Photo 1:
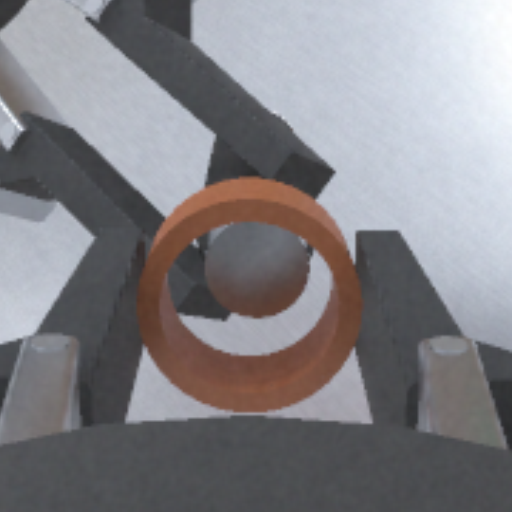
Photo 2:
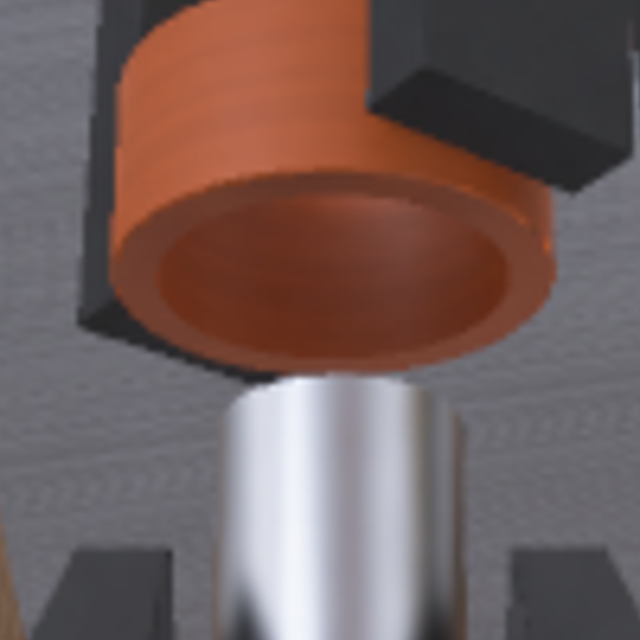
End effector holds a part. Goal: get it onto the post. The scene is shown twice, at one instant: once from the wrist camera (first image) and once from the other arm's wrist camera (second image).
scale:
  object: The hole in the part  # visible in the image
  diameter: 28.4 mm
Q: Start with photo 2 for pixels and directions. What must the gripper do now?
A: It's lined up and straight, so push it straight on.
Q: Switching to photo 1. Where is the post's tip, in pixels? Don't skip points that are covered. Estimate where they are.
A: (257, 268)
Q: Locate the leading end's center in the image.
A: (249, 278)
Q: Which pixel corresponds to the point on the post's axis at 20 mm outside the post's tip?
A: (257, 301)
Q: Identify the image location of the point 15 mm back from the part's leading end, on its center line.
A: (249, 305)
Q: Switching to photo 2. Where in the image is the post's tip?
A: (340, 428)
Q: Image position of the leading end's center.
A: (333, 282)
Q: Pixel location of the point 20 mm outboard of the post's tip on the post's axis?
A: (339, 207)
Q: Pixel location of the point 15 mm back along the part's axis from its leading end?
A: (333, 122)
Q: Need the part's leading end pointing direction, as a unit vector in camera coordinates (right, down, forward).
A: [0.01, 0.89, -0.45]
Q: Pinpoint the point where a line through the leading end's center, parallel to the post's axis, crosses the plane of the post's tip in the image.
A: (333, 417)
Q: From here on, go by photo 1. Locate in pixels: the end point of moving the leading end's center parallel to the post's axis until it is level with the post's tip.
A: (249, 260)
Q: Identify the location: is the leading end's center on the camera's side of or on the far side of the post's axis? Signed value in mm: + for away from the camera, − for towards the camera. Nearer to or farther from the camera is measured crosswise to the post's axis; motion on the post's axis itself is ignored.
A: -1.6
